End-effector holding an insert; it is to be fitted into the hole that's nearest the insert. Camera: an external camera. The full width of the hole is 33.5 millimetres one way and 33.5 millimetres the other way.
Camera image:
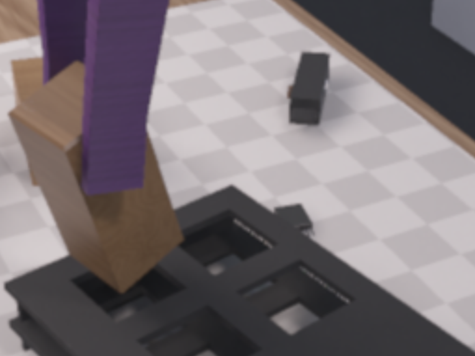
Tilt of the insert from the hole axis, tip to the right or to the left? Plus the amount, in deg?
11 deg right
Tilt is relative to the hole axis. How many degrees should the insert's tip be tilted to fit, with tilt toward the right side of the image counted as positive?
-11°
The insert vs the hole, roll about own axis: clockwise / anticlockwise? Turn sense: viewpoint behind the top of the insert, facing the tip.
anticlockwise
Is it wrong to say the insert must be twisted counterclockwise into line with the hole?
Yes
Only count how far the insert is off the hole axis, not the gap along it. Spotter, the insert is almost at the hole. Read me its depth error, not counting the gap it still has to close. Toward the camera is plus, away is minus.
-2 mm
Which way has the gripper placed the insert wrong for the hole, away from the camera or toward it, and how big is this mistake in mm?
Away from the camera, 2 mm.
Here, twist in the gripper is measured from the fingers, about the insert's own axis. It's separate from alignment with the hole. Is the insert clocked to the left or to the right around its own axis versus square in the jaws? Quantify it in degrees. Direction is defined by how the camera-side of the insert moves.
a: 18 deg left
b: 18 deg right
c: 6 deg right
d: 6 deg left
b
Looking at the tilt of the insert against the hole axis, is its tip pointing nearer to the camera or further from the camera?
further
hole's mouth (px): (128, 283)
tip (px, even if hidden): (126, 248)
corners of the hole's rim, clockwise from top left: (69, 279), (139, 248), (187, 287), (115, 322)
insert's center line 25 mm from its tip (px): (110, 206)
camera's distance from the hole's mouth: 48.3 cm
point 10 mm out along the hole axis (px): (126, 263)
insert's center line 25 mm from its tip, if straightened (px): (122, 194)
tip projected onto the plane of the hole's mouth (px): (128, 280)
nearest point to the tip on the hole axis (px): (125, 251)
